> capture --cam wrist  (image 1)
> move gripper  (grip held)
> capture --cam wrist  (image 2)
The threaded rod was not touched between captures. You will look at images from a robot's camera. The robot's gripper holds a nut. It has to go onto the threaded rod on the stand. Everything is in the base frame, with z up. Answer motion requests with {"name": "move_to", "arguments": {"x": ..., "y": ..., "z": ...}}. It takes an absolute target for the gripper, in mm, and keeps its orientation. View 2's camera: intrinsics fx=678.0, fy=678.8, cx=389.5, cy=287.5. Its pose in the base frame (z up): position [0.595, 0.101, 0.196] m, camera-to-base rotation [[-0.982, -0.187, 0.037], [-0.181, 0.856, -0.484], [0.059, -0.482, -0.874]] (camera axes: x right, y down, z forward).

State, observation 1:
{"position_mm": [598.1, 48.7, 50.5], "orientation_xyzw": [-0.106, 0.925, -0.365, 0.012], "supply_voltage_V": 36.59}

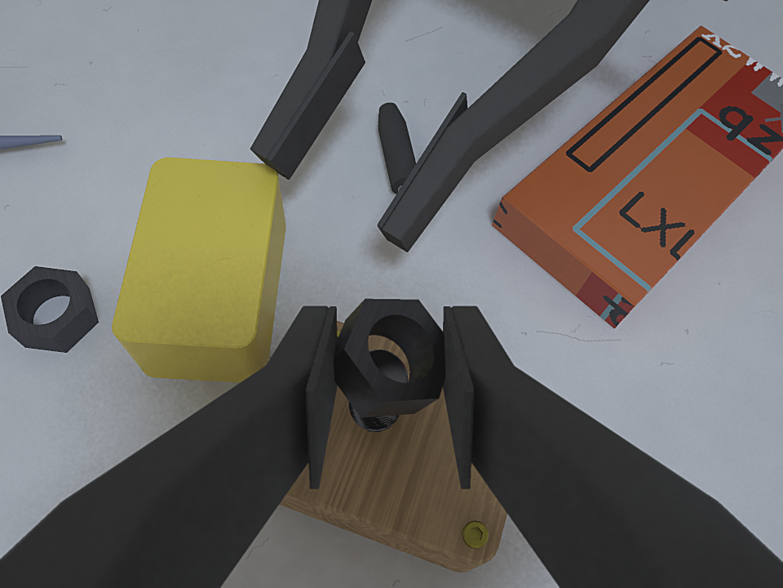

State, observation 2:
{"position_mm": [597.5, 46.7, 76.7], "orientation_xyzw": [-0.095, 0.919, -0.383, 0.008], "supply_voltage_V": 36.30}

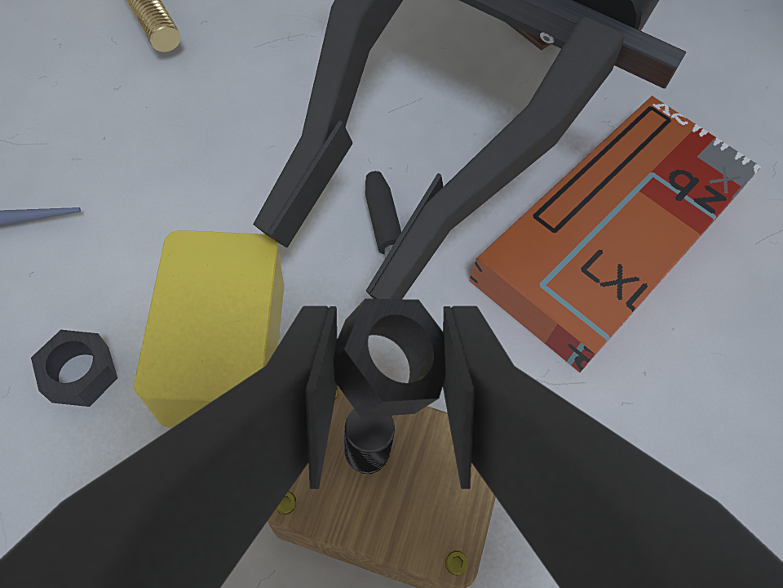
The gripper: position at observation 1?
[598.1, 48.7, 50.5]
